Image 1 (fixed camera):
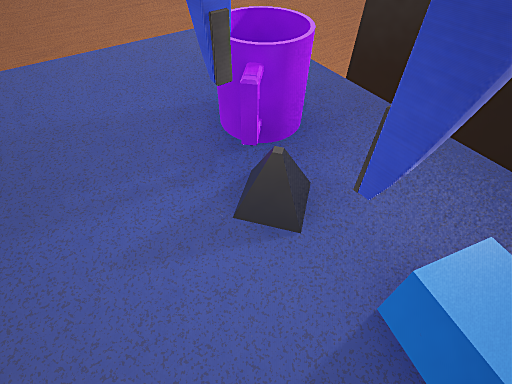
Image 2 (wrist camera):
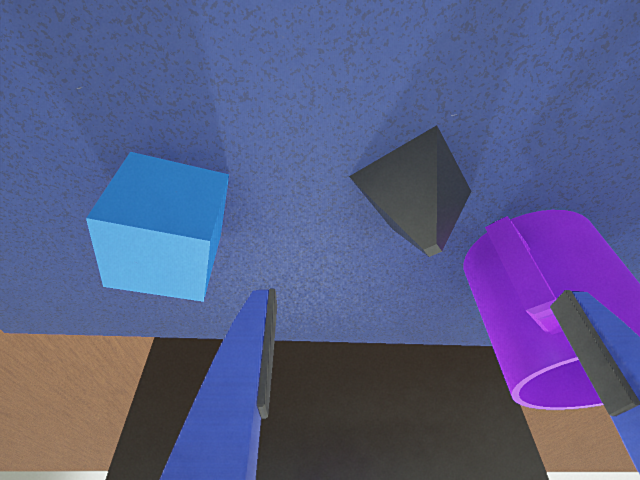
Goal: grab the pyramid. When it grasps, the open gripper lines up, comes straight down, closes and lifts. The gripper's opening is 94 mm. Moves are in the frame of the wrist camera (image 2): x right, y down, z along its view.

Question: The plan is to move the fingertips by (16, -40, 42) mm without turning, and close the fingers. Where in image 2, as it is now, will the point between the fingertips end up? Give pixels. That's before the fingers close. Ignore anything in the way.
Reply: (428, 193)

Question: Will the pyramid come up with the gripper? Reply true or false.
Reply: false

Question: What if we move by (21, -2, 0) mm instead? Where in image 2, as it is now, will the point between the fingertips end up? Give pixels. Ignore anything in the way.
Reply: (481, 292)

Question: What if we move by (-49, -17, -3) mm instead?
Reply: (270, 247)
